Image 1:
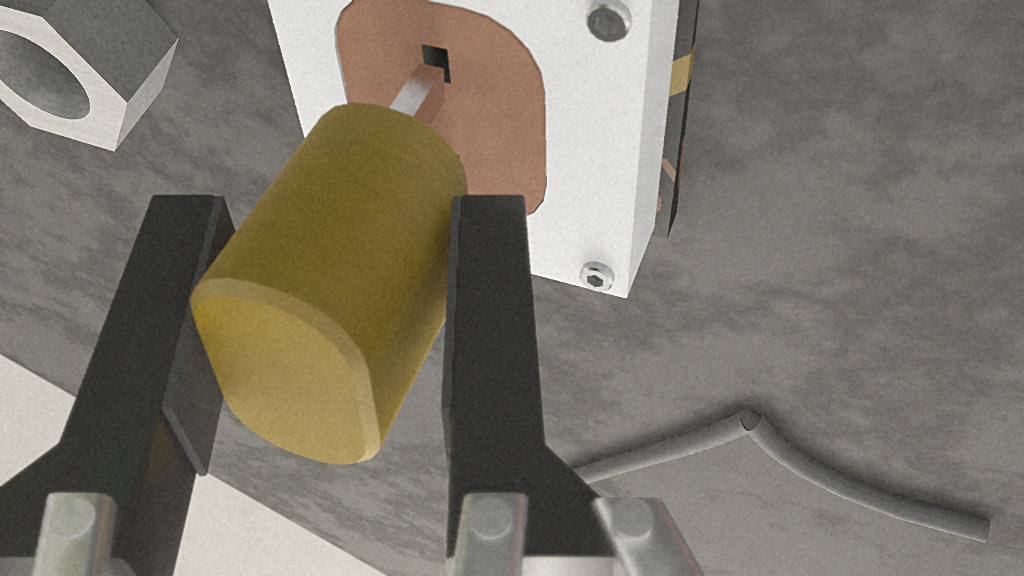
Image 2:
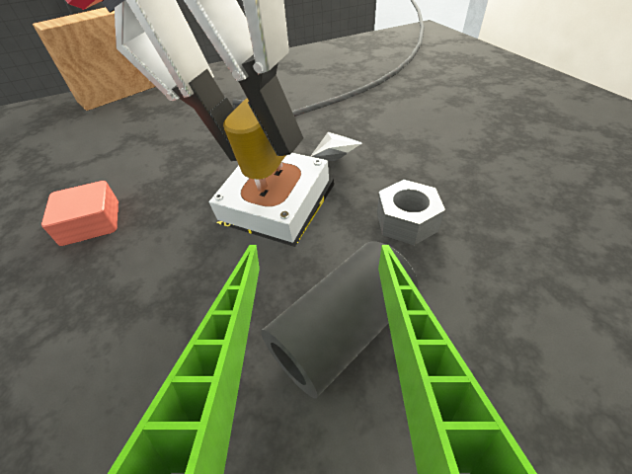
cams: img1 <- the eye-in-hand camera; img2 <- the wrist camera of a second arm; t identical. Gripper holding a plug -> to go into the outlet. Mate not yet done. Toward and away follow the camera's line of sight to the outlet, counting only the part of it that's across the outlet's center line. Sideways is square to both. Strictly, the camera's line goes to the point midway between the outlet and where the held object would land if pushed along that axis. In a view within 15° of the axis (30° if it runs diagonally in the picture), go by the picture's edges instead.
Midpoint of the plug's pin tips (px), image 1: (437, 134)
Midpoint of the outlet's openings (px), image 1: (442, 118)
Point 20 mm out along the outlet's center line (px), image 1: (391, 200)
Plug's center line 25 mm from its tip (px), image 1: (373, 239)
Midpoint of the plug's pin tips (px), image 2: (271, 178)
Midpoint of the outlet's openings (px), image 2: (271, 182)
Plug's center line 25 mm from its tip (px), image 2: (262, 150)
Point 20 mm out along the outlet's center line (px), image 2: (265, 160)
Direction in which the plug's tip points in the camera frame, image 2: [0.12, 0.60, 0.79]
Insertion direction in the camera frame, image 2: [0.09, 0.61, 0.79]
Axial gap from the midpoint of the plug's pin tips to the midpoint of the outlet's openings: 2.8 mm
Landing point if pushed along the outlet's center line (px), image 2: (271, 181)
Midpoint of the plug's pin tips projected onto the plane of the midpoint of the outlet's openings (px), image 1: (443, 123)

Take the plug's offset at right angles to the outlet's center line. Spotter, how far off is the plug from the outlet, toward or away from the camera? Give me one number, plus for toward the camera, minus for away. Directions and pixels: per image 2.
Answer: -0.9 mm

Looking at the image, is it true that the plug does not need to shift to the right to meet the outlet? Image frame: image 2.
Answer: Yes

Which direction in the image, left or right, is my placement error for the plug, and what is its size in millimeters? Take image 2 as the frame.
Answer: Right, 0.6 mm

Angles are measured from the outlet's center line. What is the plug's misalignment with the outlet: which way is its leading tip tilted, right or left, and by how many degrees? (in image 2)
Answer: Right, 2 degrees

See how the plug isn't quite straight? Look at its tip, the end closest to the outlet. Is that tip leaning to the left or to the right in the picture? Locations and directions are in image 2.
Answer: Right

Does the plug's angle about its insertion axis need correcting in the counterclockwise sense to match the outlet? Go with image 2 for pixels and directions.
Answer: Yes.

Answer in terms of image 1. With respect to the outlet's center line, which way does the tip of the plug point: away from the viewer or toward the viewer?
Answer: Away

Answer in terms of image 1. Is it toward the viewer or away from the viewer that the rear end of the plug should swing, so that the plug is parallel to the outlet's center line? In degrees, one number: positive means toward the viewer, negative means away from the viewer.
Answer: -2
